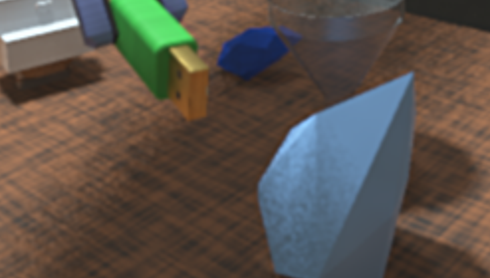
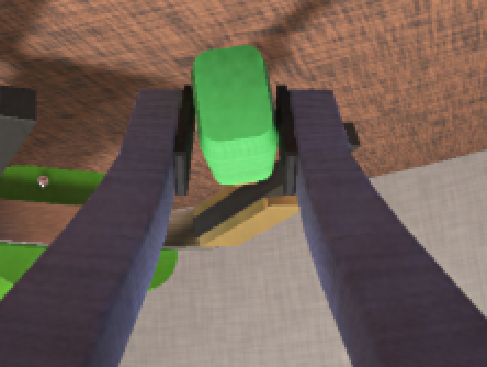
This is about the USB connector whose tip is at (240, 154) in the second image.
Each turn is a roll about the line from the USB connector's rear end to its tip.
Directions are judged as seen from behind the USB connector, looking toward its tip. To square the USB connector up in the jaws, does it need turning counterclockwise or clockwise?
clockwise
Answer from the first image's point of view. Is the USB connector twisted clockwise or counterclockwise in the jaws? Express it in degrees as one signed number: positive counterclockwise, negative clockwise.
-8
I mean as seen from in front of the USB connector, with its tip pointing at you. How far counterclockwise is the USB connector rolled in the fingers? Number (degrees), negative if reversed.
-8
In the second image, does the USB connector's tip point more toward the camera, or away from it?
away
